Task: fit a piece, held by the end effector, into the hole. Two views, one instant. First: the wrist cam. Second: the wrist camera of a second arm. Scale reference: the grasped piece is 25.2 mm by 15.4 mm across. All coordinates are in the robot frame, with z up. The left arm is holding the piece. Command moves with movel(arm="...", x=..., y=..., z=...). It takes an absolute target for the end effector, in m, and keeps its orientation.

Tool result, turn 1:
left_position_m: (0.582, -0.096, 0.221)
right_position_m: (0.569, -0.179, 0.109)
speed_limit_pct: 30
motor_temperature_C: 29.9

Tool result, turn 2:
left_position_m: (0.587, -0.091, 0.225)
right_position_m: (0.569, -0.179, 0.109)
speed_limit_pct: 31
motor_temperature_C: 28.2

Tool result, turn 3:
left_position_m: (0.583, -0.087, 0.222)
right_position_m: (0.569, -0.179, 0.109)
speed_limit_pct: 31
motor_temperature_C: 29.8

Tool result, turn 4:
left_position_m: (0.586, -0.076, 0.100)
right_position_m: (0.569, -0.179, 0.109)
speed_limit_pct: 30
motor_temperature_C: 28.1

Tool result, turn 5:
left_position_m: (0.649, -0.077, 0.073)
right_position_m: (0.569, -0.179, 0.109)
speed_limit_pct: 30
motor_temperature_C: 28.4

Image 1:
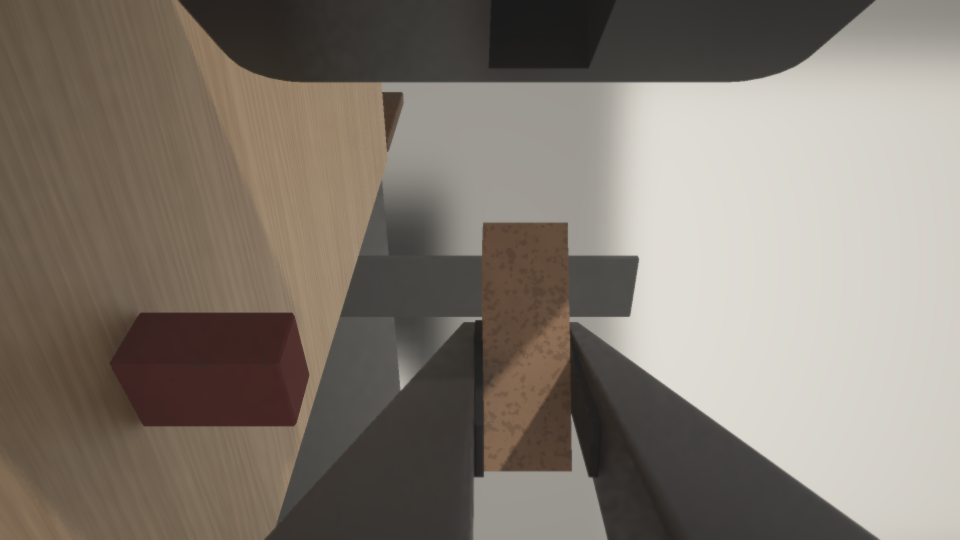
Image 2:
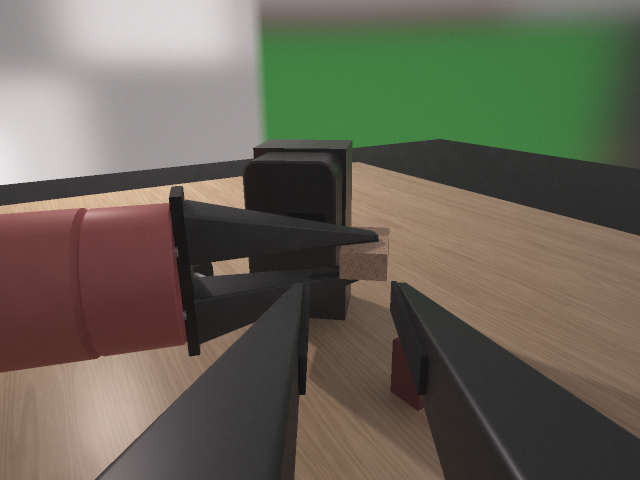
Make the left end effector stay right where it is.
movel(arm="left", x=0.649, y=-0.077, z=0.073)
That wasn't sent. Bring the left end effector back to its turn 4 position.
movel(arm="left", x=0.586, y=-0.076, z=0.100)
